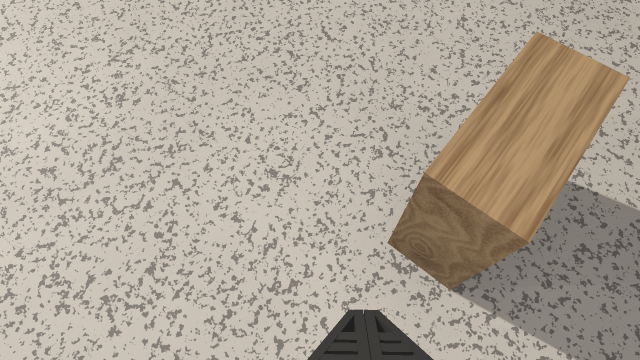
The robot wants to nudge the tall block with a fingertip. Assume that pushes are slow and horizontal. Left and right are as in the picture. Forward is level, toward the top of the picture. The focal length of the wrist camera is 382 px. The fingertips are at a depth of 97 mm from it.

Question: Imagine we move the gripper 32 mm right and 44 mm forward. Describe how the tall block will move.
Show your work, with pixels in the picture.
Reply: The push goes from (362, 320) to (461, 165).
In the picture, it goes mostly up.
The center of mass is at (488, 173). Projected to the push's height, it's at (513, 145).
The push's line passes left of the center of mass.
Pushing up, left of the center of mass, turns it clockwise.
Answer: It slides, and turns clockwise by about 10° (seen from above).

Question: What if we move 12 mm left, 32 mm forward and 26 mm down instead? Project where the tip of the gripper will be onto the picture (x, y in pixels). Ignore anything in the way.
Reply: (318, 232)

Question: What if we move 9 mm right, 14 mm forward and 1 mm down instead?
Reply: (392, 264)
